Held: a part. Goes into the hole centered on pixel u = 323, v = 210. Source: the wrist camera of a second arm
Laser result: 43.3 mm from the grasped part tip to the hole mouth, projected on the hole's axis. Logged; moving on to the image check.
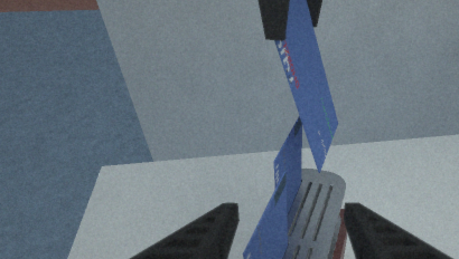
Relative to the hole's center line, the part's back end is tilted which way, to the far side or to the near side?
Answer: far side
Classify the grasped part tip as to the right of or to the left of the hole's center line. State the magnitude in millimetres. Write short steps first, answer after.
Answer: Tip at (329, 146), hole at (323, 210)
Gap along the axis ≈ 43.3 mm
Pushed straight in, it lands at (324, 202)
Its miss has a component of 0.5 px right
Scale that way ≈ 1.52 px/mm
Offset = 0.5 / 1.52 = 0.3 mm
Answer: right, 0.3 mm
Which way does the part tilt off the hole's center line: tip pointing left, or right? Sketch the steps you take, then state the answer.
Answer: Tip at (329, 146)
50 mm back along its center line: (303, 55)
If it were straight, that would be at (337, 53)
The difference has a component of 34.3 px left
At about 2.1 px/mm, that's 34.3 / 2.1 = 16.3 mm
Its back end leans asin(16.3 / 50) = 19° that way, so its tip points right
Answer: right
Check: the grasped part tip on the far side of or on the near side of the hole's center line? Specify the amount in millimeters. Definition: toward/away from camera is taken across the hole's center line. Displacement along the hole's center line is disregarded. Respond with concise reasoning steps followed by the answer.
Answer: Tip at (329, 146), hole at (323, 210)
Gap along the axis ≈ 43.3 mm
Pushed straight in, it lands at (324, 202)
Its miss has a component of 7.7 px to the far side
Scale that way ≈ 1.01 px/mm
Offset = 7.7 / 1.01 = 7.6 mm
Answer: far side, 7.6 mm
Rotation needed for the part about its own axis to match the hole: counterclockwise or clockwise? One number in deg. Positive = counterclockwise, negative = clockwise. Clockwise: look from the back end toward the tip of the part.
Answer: 0
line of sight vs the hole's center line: 48°
